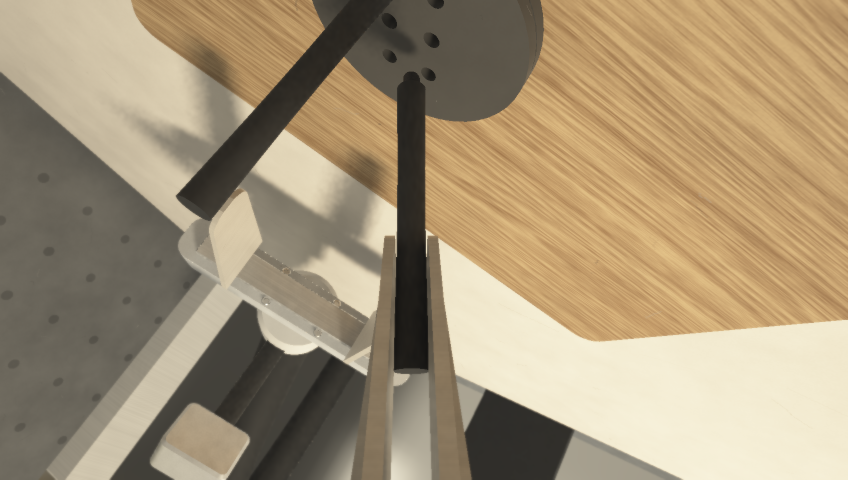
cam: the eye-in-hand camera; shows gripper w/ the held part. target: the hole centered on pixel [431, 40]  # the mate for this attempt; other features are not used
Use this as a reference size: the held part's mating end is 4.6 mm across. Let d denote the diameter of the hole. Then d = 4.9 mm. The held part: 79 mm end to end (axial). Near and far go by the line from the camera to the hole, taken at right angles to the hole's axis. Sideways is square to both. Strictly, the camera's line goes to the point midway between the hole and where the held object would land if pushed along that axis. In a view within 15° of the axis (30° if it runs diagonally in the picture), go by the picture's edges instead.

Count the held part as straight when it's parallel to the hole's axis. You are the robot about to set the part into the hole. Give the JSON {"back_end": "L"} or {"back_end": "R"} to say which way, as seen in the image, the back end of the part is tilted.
{"back_end": "R"}

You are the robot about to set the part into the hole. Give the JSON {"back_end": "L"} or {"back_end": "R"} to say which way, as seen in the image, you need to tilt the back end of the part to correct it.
{"back_end": "L"}

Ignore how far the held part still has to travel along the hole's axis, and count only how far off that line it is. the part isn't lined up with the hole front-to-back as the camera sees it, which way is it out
back, away from the camera
